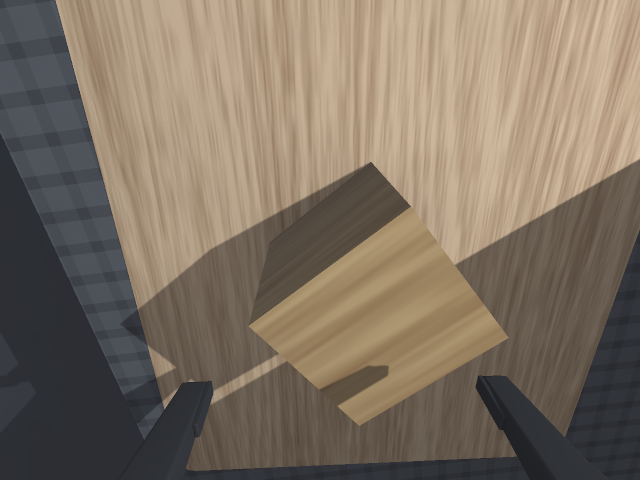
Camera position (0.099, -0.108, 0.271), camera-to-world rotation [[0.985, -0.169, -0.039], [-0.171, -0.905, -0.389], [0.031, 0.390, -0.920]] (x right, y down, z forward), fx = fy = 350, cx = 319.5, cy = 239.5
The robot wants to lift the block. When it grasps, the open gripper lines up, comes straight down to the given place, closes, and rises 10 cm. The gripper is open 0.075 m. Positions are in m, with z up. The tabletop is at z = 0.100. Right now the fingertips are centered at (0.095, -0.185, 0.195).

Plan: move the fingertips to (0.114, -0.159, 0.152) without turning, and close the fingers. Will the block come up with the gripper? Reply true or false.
false
